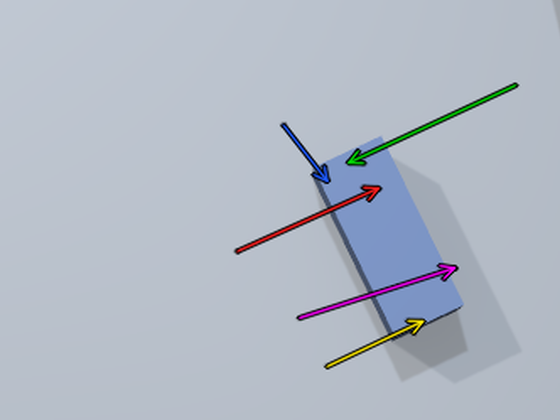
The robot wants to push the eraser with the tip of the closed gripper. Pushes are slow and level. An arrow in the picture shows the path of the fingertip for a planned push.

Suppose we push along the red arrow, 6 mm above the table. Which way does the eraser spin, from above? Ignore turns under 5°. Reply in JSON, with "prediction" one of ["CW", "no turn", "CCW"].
{"prediction": "CW"}
